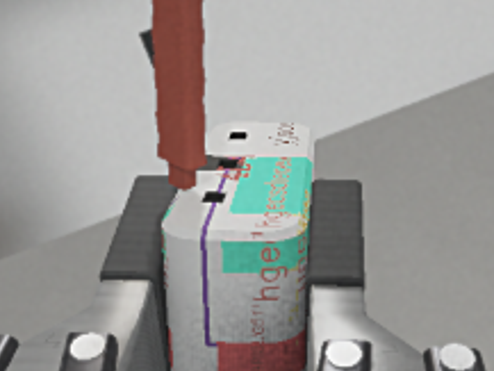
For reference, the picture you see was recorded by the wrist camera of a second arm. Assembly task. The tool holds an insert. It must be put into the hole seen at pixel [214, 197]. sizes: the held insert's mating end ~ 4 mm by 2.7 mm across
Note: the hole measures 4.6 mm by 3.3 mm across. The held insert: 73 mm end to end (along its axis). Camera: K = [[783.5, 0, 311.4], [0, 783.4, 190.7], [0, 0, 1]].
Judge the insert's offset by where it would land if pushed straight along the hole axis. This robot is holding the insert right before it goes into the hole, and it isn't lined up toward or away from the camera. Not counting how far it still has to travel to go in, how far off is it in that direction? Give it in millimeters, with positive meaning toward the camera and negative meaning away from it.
-4.1 mm

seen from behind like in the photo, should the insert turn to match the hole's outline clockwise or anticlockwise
clockwise

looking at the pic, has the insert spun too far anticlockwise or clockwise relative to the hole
anticlockwise

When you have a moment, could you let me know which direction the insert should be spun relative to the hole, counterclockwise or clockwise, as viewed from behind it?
Clockwise

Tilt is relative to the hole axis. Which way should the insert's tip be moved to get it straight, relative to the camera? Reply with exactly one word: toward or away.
toward

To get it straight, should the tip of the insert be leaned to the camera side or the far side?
Lean it 4.4° to the camera side.

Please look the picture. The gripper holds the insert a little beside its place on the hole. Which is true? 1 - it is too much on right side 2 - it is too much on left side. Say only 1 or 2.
2

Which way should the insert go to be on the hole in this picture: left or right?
right

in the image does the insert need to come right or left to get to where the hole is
right
